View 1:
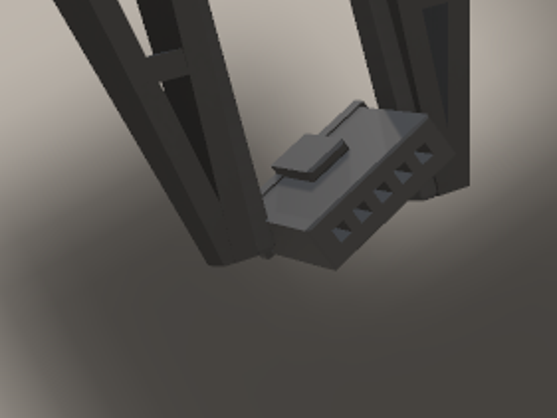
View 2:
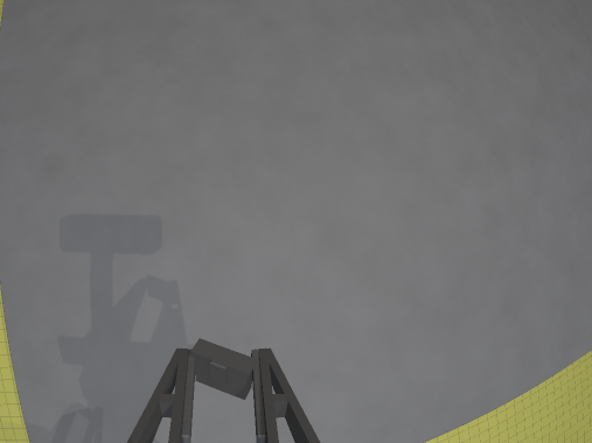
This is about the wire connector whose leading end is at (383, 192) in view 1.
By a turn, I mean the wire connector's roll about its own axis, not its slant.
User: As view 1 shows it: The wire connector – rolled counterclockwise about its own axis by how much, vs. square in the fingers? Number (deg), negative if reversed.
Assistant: 25
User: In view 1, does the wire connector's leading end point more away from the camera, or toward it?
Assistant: Toward
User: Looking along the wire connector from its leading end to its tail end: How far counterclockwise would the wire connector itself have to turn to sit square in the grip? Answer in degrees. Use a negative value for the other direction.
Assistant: -25
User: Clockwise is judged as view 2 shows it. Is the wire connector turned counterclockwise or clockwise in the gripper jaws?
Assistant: Clockwise
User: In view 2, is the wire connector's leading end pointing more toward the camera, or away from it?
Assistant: Away
